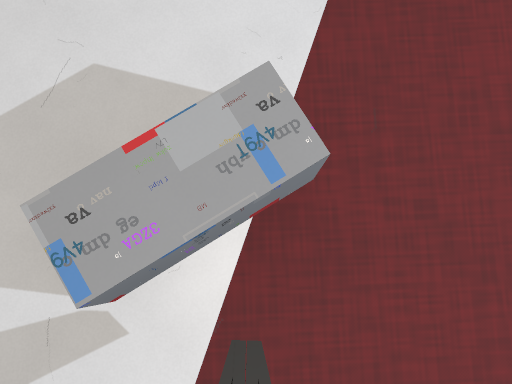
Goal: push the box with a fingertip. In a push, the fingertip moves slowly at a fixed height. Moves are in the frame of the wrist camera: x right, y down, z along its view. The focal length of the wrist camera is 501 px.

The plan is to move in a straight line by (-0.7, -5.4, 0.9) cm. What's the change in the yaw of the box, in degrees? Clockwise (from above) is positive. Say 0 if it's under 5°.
-31

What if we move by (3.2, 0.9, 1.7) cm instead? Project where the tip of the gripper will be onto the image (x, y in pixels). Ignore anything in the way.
(359, 363)

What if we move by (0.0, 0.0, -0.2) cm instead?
(246, 352)

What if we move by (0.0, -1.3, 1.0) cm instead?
(246, 292)
